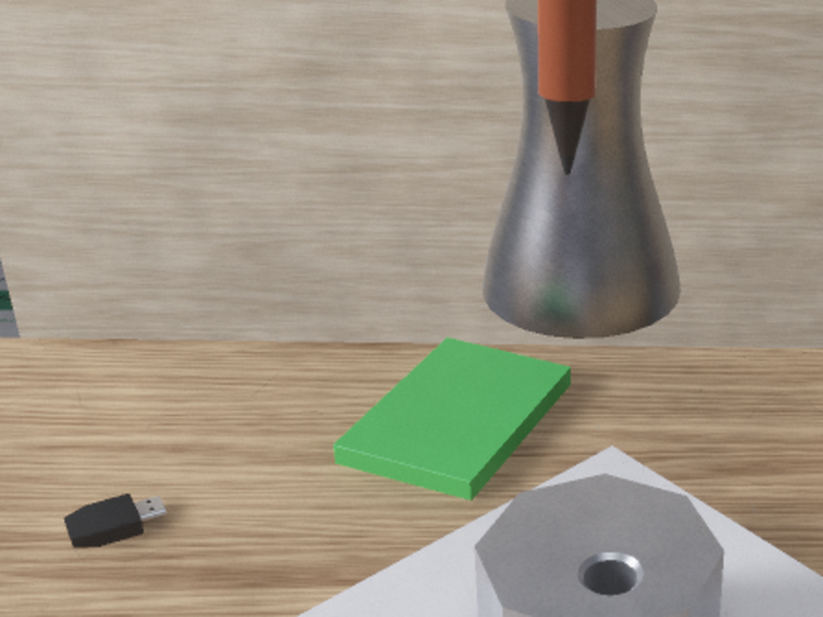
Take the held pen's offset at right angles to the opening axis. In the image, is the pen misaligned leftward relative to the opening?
Yes
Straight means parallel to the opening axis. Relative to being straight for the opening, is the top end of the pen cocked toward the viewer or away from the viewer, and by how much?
Away from the viewer, 4°
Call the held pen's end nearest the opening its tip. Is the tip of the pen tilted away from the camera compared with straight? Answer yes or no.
no
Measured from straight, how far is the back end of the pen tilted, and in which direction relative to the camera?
4°, away from the camera
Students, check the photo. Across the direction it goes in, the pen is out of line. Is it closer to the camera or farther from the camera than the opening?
Farther
